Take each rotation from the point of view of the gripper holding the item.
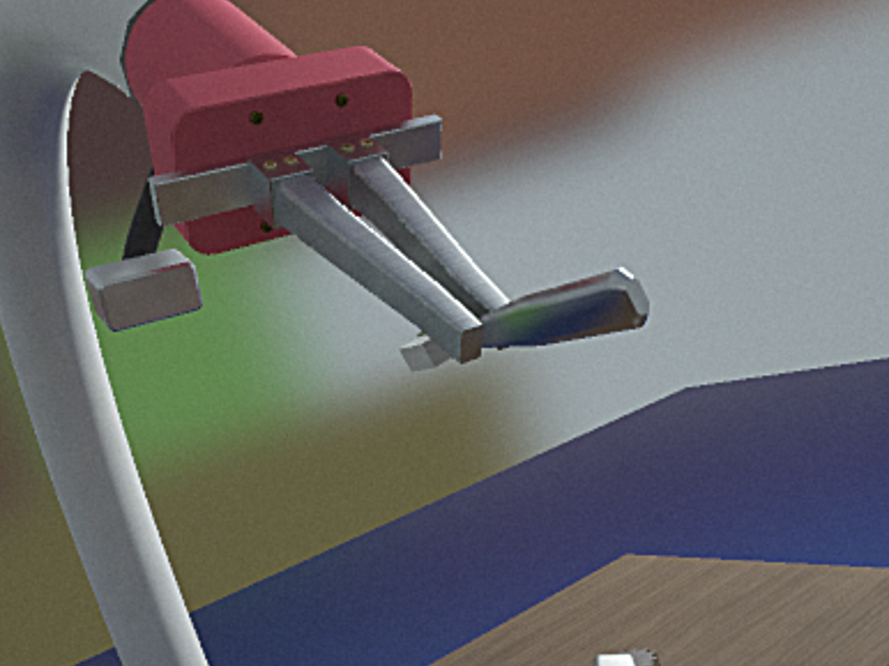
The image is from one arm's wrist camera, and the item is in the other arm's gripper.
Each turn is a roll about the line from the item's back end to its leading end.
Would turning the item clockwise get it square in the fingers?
No
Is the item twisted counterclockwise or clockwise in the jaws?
Clockwise
